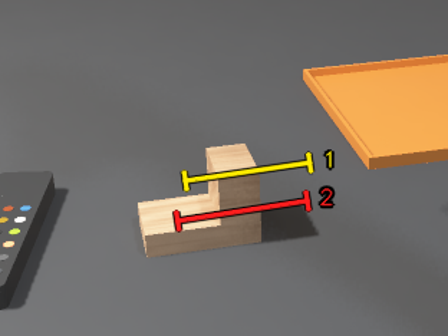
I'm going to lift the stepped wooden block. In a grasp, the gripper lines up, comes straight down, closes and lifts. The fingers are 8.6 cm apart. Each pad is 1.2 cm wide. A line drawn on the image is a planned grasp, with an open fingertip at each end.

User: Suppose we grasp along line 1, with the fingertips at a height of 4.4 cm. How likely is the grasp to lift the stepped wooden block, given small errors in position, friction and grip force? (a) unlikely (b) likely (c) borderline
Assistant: b
